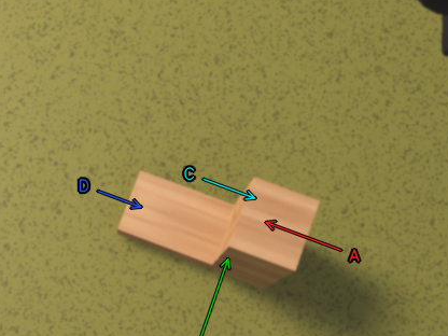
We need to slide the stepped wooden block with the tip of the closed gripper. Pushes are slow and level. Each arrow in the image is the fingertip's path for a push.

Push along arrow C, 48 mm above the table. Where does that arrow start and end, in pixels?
From [203, 179] to [254, 198]

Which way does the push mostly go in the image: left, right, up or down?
right

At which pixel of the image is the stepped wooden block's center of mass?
[236, 233]

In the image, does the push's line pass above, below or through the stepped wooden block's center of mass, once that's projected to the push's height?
Above it

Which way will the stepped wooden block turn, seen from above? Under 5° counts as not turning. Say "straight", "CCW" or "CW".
CW
